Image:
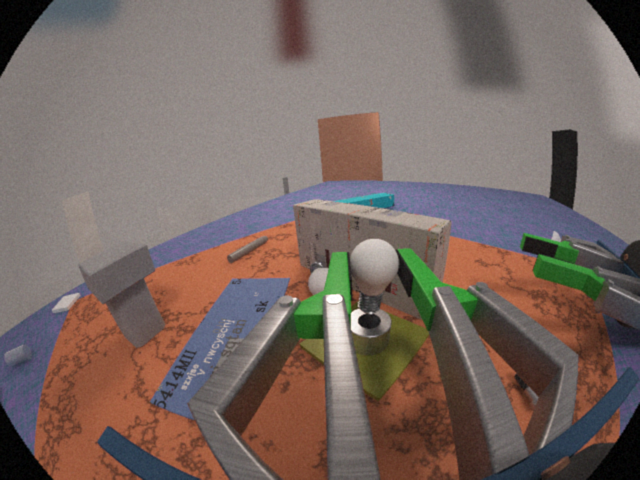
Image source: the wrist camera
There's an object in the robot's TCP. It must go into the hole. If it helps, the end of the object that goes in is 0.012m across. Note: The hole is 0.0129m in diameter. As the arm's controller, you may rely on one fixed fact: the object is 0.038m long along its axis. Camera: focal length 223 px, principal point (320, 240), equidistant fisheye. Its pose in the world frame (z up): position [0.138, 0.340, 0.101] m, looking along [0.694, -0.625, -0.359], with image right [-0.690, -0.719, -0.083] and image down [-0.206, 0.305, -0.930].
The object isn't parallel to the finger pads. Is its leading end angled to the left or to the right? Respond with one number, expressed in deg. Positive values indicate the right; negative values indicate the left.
-4
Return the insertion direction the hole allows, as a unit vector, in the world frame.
[0.00, 0.00, -1.00]
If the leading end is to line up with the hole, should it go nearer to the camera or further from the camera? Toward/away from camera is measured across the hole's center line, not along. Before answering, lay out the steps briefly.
Leading end at (369, 307), hole at (369, 320)
Gap along the axis ≈ 7.2 mm
Pushed straight in, it lands at (368, 317)
Its miss has a component of 3.2 px further from the camera
Scale that way ≈ 1.2 px/mm
Offset = 3.2 / 1.2 = 2.7 mm
=> Nearer
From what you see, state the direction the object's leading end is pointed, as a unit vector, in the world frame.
[0.05, 0.04, -1.00]
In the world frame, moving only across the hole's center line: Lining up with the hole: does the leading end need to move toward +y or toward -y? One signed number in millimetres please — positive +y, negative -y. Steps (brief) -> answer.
Move to the right ≈ 0.3 mm, along [-0.83, -0.56, 0.00]
Move further from the camera ≈ -2.6 mm, along [0.56, -0.83, 0.00]
y: 0.3 × -0.56 + -2.6 × -0.83 = 2.0 mm
=> 2.0
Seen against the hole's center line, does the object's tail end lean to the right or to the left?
Right
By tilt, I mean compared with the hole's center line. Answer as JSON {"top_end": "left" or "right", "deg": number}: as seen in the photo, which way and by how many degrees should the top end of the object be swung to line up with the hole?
{"top_end": "left", "deg": 4}
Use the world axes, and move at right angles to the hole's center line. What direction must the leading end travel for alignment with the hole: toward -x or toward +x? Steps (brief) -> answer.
Move to the right ≈ 0.3 mm, along [-0.83, -0.56, 0.00]
Move further from the camera ≈ -2.6 mm, along [0.56, -0.83, 0.00]
x: 0.3 × -0.83 + -2.6 × 0.56 = -1.7 mm
=> -x
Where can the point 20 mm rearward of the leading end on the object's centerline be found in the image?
(373, 275)
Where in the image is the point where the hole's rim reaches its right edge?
(380, 320)
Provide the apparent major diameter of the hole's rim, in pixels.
24
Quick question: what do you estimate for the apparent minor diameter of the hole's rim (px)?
16
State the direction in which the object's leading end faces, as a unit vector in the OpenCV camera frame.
[0.02, 0.93, 0.36]
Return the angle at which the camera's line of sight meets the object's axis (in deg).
52
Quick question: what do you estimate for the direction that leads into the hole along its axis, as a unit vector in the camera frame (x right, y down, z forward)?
[0.08, 0.93, 0.36]
